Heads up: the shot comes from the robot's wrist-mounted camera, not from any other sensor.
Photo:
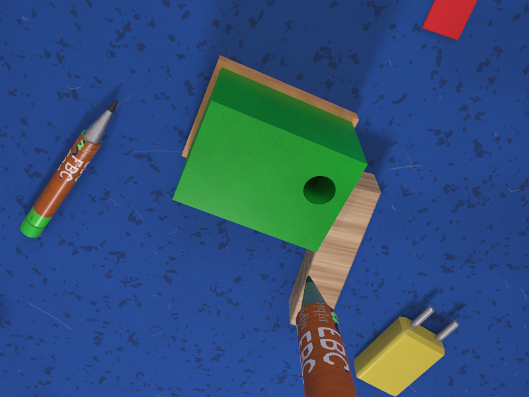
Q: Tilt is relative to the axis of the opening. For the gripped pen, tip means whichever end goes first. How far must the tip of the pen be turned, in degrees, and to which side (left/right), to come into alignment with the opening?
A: 3 degrees, right
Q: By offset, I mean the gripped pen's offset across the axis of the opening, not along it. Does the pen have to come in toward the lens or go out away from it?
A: out
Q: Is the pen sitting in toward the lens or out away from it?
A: in
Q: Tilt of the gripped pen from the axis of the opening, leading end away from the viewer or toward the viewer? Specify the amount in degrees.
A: 10 degrees away
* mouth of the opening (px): (319, 190)
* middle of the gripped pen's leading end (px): (308, 277)
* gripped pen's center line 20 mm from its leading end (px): (315, 313)
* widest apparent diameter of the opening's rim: 33 px
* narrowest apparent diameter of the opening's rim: 28 px
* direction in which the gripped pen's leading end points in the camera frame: [-0.01, -0.34, 0.94]
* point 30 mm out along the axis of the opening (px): (326, 231)
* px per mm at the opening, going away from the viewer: 2.2
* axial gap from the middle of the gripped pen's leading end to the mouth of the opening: 58.2 mm
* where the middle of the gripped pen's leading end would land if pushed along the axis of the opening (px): (299, 185)
